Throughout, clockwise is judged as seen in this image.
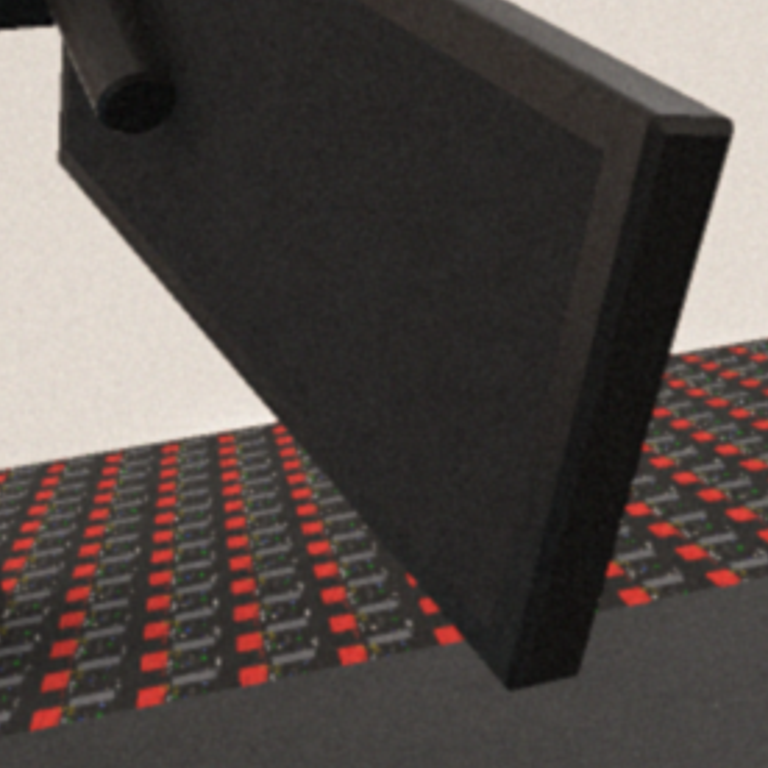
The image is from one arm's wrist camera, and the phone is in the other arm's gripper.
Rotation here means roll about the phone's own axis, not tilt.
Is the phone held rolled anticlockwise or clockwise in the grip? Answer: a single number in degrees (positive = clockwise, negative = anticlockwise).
8.8
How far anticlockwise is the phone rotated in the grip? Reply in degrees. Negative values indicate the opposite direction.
-8.8
